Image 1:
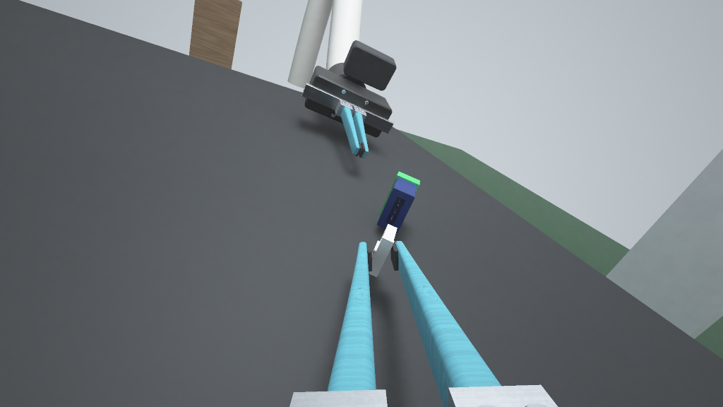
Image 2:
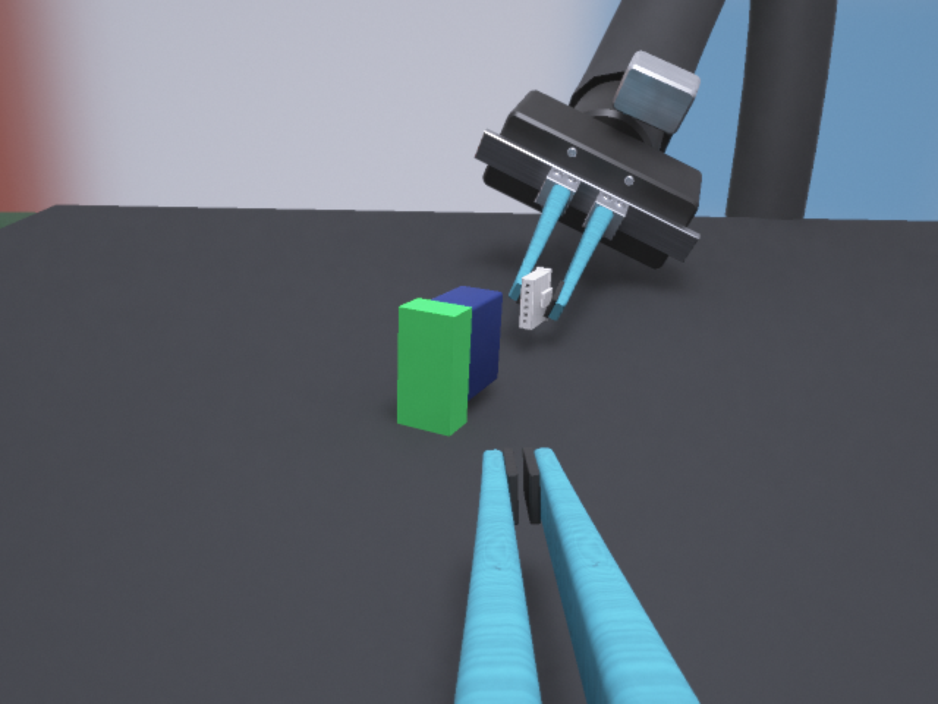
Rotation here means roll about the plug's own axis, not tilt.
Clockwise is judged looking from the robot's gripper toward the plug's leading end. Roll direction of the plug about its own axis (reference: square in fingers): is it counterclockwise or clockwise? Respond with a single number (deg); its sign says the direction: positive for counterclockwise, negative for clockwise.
-23
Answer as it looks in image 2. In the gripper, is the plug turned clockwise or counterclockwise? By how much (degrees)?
counterclockwise, 23 degrees
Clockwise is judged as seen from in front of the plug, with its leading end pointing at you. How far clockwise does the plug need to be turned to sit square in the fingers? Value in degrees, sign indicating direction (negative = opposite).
+23
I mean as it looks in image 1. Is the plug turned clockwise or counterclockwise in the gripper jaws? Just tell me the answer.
clockwise
